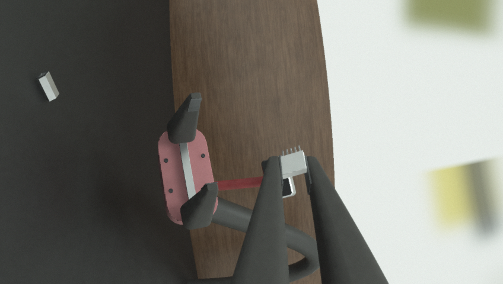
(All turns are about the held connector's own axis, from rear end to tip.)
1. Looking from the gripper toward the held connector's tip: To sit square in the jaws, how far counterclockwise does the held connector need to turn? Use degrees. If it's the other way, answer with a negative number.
-23
